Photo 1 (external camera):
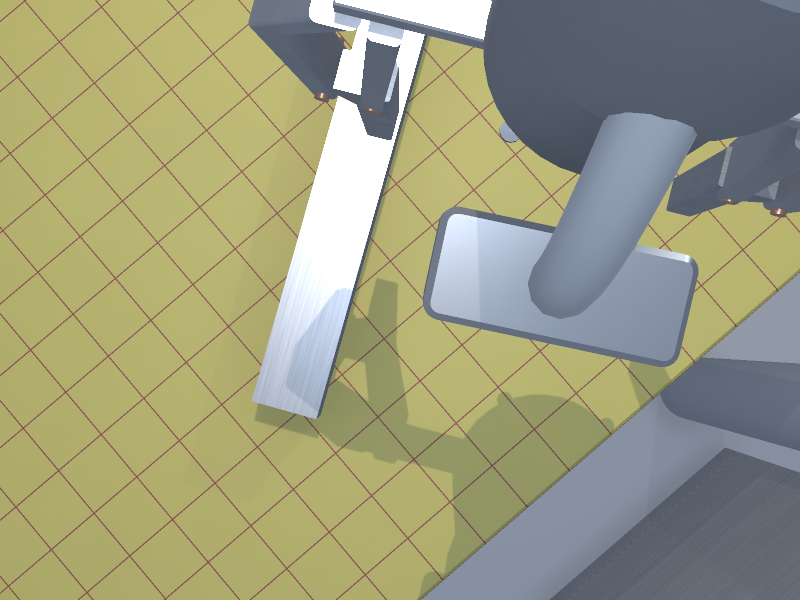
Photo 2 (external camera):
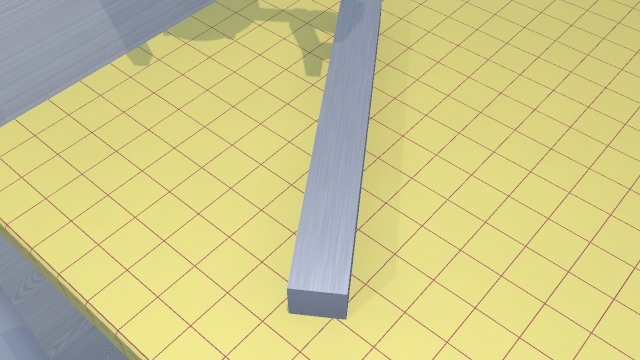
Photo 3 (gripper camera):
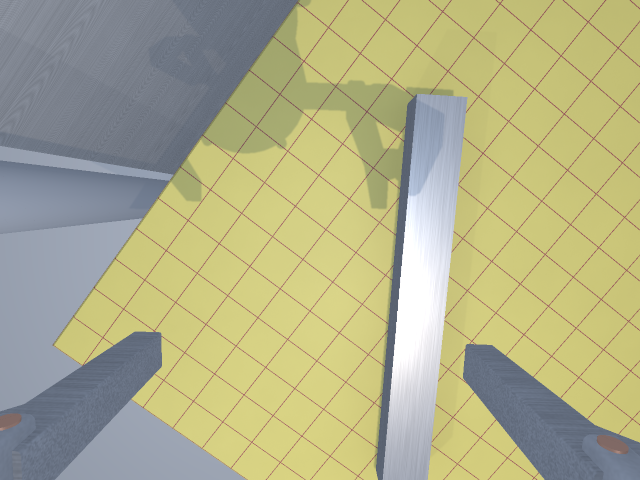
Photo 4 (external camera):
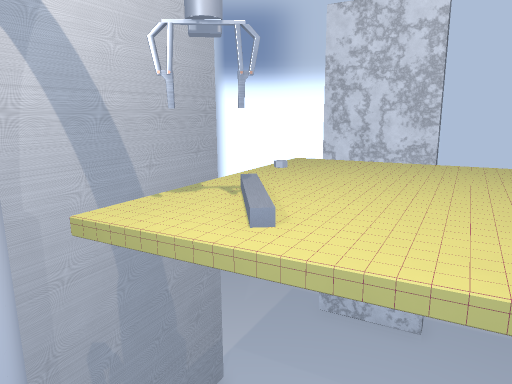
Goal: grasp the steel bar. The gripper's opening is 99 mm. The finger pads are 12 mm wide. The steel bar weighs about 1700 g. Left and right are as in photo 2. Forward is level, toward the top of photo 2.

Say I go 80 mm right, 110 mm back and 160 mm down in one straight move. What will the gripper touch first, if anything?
The table
